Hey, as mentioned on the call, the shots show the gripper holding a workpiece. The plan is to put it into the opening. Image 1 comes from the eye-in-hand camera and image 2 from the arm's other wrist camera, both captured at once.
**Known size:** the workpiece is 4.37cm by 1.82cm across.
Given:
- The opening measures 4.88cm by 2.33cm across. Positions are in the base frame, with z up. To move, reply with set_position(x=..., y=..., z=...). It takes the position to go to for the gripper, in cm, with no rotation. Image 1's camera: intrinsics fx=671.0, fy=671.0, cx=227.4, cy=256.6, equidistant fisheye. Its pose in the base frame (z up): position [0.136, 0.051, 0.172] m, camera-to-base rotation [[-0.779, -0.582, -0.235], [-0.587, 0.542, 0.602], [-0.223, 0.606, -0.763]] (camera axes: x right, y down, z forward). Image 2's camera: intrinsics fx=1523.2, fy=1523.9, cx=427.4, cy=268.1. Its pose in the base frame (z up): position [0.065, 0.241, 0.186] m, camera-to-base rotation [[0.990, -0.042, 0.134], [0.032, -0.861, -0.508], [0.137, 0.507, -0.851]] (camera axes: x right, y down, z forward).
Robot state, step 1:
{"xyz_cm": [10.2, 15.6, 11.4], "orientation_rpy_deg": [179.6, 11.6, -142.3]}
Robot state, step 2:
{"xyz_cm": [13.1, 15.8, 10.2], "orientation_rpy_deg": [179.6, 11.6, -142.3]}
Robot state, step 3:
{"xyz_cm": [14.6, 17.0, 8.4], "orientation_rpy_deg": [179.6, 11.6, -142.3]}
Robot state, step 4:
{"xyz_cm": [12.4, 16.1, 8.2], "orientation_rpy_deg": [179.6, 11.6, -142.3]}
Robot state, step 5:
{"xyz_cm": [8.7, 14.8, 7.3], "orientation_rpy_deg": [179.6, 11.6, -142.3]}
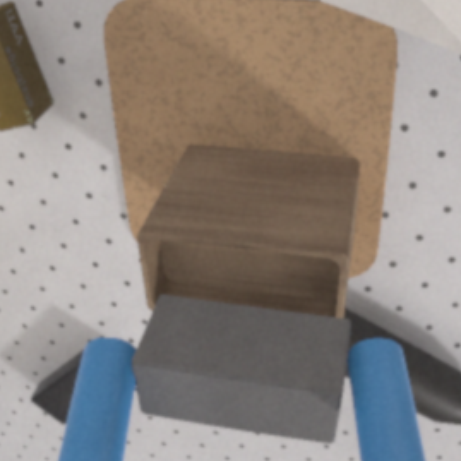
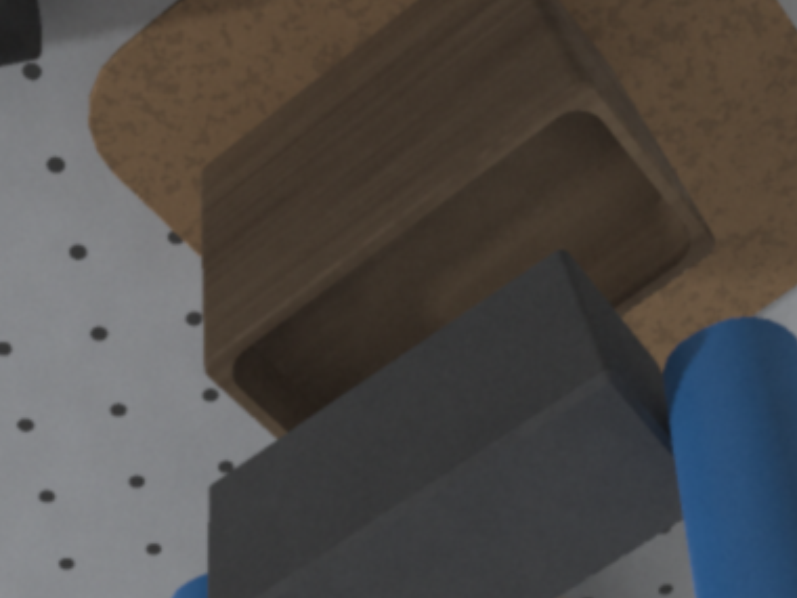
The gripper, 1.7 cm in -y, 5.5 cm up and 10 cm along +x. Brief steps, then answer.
Now at [8.7, 14.8, 7.3]
Move by [10.0, -1.7, 5.5]
x: 8.7 + 10.0 = 18.7
y: 14.8 - 1.7 = 13.1
z: 7.3 + 5.5 = 12.8
Answer: set_position(x=18.7, y=13.1, z=12.8)
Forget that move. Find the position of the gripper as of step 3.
[14.6, 17.0, 8.4]
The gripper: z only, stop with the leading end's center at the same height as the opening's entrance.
set_position(x=8.7, y=14.8, z=5.7)
